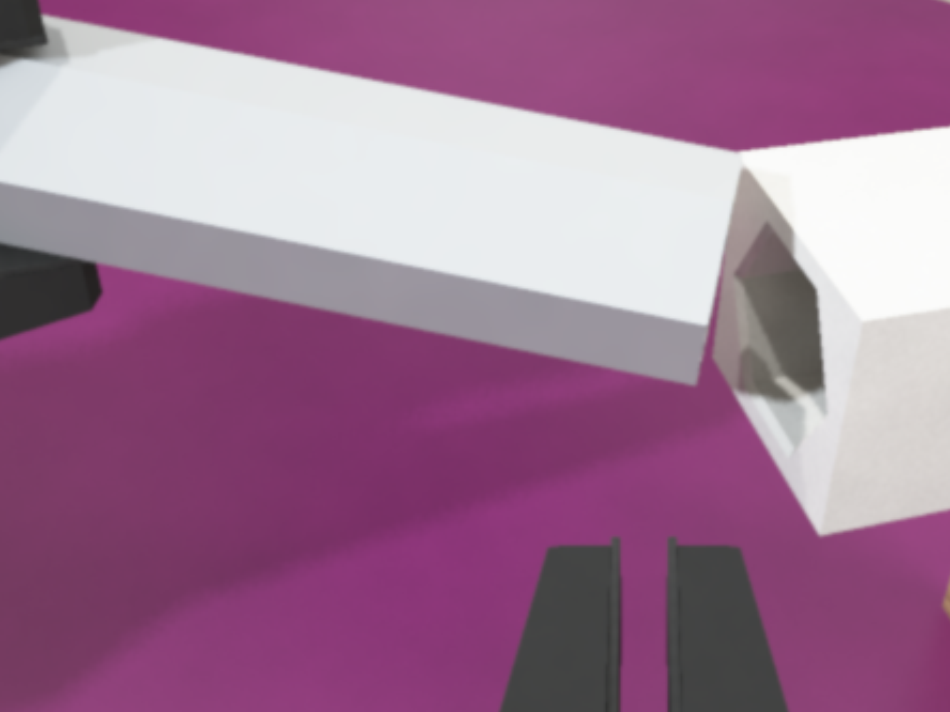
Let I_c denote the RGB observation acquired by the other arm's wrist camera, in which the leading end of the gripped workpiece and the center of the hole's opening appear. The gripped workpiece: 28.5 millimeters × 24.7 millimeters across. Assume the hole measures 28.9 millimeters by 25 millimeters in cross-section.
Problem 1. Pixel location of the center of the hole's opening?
[777, 341]
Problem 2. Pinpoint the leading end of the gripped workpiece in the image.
[719, 270]
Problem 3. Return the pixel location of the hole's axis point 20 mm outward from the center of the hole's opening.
[630, 365]
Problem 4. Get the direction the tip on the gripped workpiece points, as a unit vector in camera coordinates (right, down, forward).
[0.98, 0.20, -0.04]
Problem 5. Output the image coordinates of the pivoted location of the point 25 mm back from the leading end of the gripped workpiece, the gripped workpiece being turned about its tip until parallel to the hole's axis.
[519, 299]
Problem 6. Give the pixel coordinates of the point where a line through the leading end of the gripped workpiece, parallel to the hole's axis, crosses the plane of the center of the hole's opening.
[790, 260]
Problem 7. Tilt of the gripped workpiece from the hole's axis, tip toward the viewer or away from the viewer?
Toward
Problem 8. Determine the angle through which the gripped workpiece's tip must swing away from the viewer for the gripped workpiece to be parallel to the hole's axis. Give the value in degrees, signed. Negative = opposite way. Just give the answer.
21
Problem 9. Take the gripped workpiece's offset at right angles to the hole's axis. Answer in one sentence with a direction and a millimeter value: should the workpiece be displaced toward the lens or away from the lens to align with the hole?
It should be displaced 7.6 mm away from the lens.
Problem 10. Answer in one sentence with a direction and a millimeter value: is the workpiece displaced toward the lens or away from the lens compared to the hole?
It is displaced 7.6 mm toward the lens.
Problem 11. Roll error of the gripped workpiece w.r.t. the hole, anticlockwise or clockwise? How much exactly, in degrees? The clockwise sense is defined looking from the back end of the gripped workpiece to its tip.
7° anticlockwise
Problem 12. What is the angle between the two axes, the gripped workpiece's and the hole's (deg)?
28
